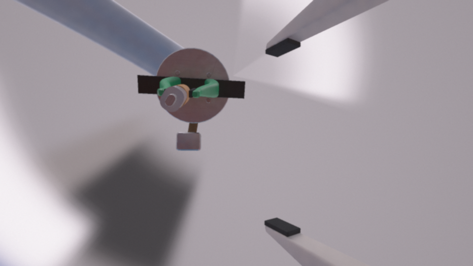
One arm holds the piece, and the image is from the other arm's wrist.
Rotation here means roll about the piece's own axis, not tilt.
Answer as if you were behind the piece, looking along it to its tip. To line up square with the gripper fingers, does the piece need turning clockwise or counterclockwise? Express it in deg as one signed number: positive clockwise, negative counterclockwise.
31
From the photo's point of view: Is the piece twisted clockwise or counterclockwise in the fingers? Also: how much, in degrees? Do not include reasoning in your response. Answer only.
31 deg clockwise
